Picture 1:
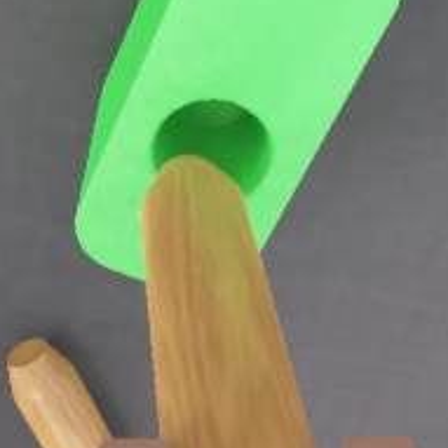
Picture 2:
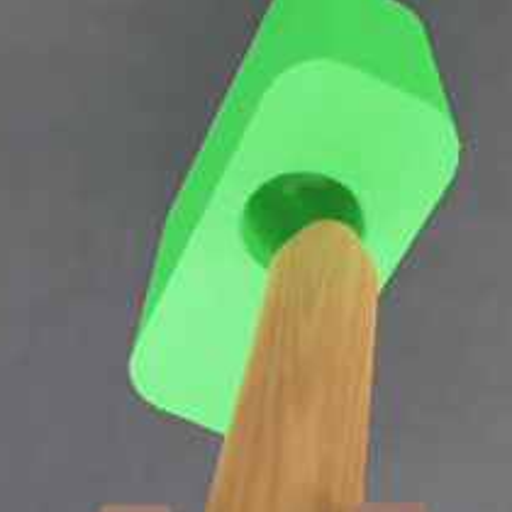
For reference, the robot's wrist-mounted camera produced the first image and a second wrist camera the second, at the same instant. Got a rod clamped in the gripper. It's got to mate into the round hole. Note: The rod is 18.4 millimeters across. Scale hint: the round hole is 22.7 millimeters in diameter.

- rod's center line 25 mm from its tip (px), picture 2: [315, 326]
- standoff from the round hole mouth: 9.0 mm
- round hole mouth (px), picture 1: [212, 155]
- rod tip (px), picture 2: [328, 249]
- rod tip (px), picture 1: [187, 183]
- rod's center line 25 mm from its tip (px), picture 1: [201, 257]
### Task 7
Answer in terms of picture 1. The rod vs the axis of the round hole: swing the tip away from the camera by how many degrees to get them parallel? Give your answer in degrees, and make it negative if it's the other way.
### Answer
-0.1
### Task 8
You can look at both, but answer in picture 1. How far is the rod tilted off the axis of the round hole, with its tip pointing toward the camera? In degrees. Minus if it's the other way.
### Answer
-0.1
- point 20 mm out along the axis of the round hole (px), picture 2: [301, 285]
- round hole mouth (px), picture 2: [302, 229]
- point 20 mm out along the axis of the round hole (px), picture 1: [213, 208]
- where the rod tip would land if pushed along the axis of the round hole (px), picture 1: [188, 160]
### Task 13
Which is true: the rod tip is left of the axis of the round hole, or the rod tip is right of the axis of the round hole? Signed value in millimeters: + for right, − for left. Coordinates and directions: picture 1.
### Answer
-4.5
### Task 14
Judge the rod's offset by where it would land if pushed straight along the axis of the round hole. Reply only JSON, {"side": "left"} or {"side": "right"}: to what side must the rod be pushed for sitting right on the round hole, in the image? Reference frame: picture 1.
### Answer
{"side": "right"}
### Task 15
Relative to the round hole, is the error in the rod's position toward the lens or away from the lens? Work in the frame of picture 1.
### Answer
Away from the lens
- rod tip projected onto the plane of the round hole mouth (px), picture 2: [327, 225]
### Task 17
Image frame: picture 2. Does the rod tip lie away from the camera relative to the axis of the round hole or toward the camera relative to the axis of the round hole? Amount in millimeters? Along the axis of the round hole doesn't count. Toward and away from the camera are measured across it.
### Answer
0.8 mm toward
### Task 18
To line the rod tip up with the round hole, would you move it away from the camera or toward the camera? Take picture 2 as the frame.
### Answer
away
